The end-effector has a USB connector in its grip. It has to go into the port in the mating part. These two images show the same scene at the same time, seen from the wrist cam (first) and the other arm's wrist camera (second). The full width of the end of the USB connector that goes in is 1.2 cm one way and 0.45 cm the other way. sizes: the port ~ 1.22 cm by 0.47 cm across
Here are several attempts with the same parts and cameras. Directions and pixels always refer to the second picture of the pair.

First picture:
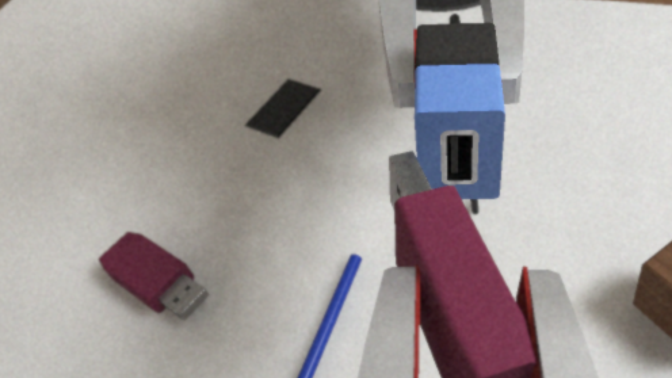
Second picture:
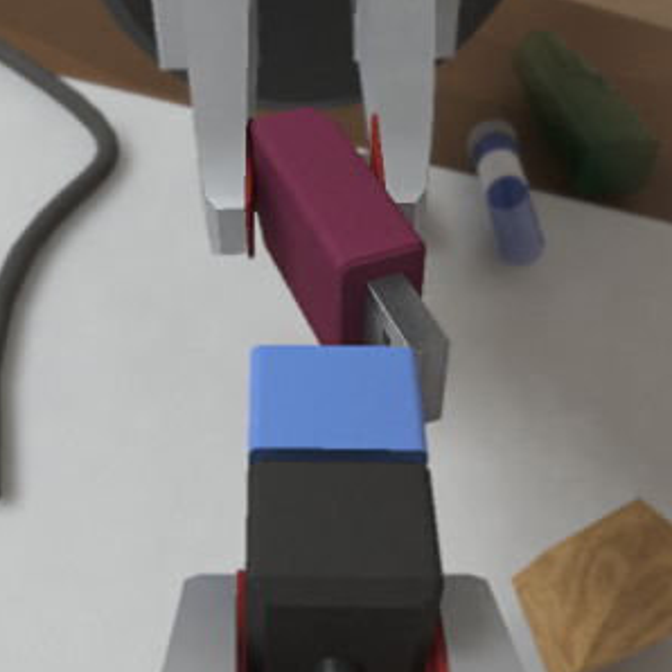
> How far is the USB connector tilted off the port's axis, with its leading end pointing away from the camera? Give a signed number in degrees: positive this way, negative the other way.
3
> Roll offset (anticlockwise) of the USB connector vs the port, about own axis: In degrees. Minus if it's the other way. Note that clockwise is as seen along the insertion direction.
-3
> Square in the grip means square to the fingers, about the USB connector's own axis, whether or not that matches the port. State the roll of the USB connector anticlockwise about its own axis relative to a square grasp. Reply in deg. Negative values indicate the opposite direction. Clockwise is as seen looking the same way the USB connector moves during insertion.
0
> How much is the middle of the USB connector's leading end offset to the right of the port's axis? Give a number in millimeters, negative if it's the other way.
11
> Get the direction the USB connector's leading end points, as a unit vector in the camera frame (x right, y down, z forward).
[0.32, 0.70, -0.64]
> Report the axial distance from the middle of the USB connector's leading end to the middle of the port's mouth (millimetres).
5

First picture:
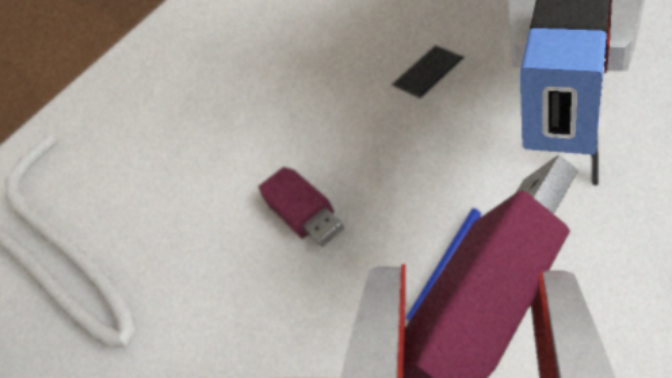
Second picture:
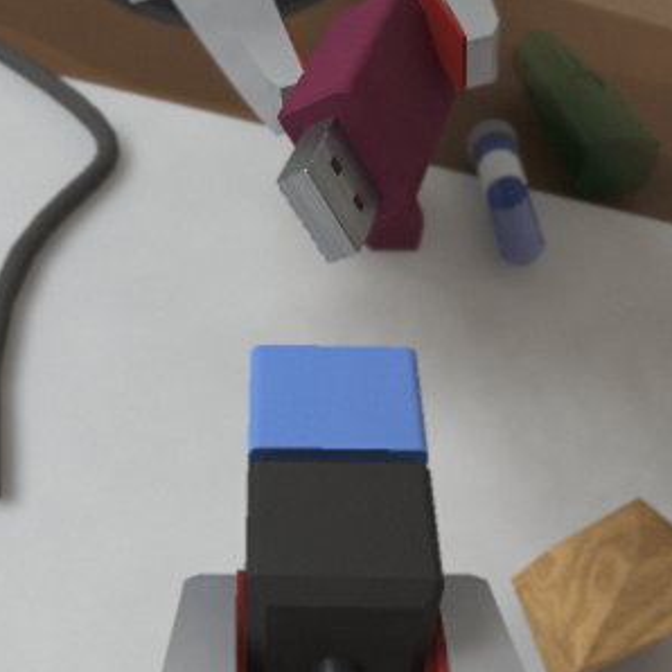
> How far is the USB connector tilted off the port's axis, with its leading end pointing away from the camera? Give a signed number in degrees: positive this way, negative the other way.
-2
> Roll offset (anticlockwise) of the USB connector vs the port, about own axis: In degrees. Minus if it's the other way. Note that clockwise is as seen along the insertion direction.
-35
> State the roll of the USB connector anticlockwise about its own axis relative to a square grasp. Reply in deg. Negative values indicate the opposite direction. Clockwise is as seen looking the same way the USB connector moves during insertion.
-24
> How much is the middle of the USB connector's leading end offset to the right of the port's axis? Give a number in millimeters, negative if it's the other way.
0
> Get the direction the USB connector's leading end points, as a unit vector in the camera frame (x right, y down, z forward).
[-0.32, 0.69, -0.65]
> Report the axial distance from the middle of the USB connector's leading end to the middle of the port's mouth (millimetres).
25

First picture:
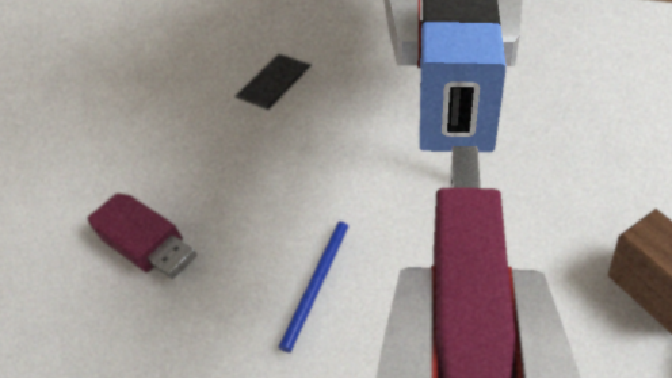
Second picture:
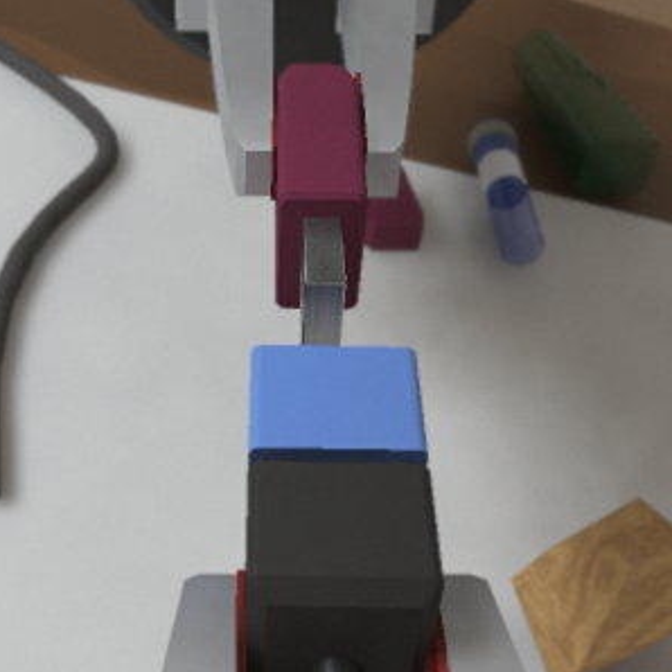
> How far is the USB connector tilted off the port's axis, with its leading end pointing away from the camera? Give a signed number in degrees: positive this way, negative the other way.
0
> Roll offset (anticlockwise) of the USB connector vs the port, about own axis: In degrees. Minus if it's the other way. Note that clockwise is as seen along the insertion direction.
0
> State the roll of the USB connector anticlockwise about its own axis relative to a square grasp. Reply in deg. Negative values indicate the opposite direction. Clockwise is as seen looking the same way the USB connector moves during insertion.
0
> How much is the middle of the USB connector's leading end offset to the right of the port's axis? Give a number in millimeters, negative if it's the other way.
0
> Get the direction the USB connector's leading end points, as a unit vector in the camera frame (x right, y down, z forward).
[-0.02, 0.74, -0.68]
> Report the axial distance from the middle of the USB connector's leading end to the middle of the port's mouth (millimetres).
16

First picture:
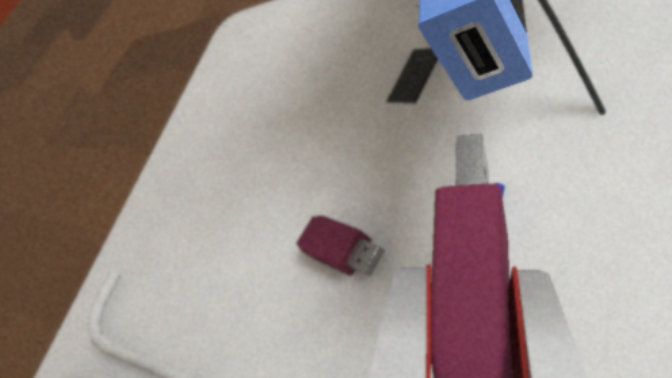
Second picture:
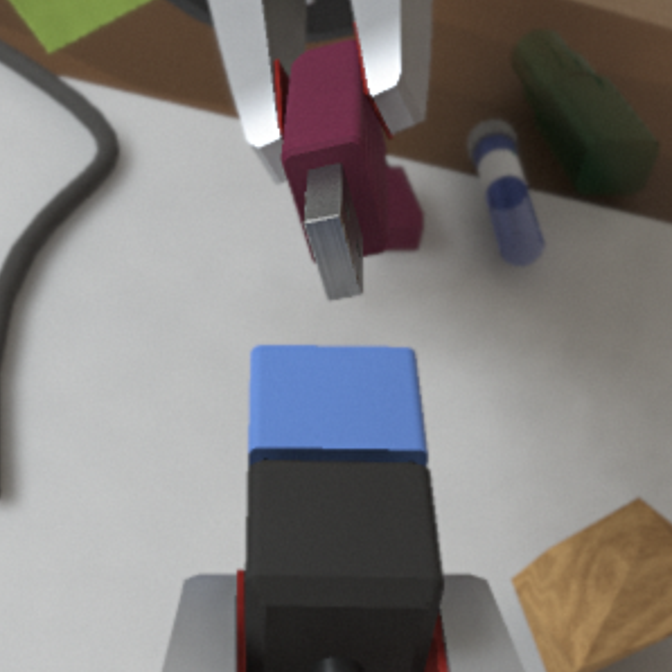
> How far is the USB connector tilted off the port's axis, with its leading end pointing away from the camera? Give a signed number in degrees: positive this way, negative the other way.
-4
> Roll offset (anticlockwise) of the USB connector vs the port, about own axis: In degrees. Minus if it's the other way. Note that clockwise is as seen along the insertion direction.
-17
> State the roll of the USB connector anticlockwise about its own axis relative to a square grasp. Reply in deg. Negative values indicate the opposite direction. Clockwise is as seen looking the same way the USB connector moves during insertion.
11
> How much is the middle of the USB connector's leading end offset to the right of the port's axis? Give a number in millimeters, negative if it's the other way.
2
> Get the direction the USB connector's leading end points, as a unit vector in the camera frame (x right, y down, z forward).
[-0.08, 0.68, -0.73]
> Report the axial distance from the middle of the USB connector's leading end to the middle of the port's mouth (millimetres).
27

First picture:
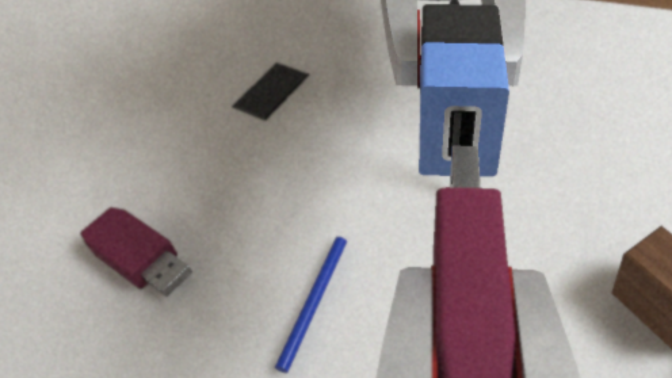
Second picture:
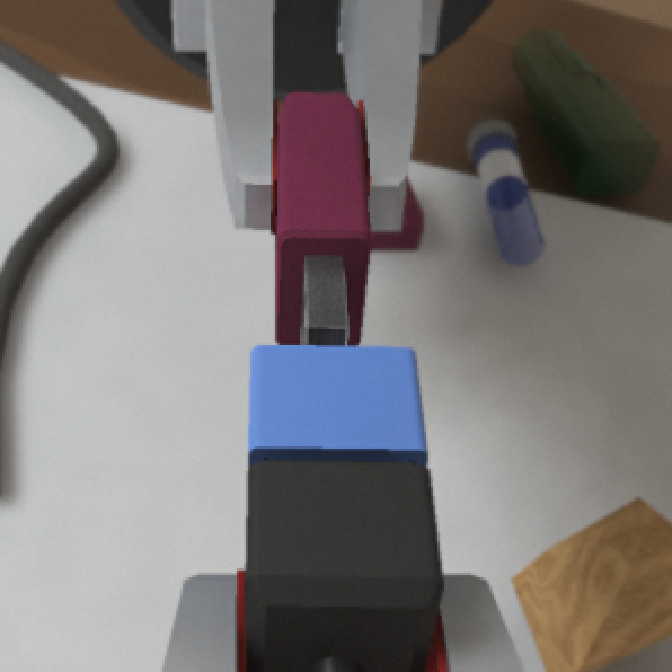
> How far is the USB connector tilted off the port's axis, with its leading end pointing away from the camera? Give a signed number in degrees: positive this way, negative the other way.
0
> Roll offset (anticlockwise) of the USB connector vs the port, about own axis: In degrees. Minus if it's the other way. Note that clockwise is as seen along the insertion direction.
0
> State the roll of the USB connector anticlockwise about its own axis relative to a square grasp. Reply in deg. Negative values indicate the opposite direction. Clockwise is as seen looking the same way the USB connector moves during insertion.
0
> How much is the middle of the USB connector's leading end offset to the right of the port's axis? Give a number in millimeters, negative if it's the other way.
0
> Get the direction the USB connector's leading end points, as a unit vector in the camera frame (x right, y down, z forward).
[-0.02, 0.73, -0.68]
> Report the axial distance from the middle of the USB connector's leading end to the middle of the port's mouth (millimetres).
9

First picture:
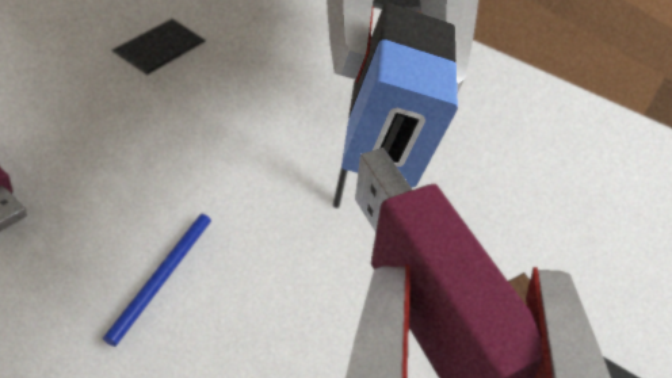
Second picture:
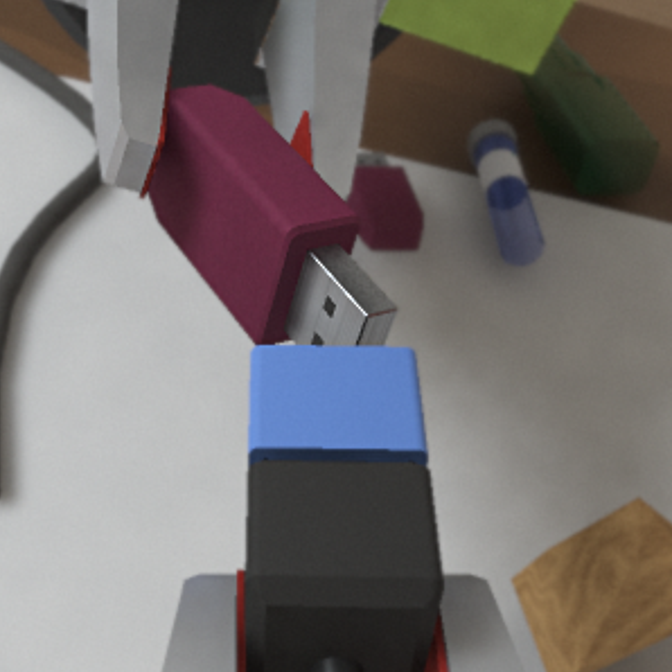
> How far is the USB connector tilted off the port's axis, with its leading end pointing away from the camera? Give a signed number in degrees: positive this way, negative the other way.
9
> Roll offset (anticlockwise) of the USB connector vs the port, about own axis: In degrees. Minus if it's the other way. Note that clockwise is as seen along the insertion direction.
12
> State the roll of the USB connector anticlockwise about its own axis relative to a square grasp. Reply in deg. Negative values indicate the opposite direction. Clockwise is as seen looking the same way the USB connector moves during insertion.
-9
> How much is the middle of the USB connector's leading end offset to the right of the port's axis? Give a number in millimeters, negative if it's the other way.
5
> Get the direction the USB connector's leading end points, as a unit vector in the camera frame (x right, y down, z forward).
[0.50, 0.68, -0.53]
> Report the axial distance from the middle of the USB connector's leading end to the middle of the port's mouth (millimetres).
11
